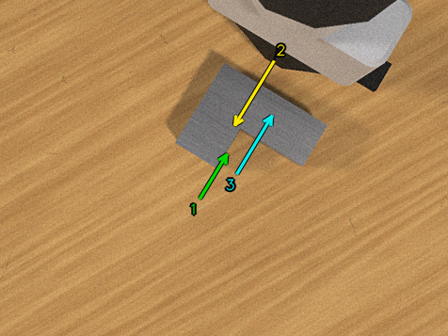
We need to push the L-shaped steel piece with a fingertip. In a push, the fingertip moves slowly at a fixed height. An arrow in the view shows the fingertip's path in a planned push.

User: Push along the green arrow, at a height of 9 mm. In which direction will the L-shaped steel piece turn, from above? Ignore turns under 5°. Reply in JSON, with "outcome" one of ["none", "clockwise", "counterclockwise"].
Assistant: {"outcome": "none"}

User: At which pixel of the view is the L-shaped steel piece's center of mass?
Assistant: (247, 121)

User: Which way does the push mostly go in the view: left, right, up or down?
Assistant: up

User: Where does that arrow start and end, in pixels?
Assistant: From (200, 197) to (226, 155)
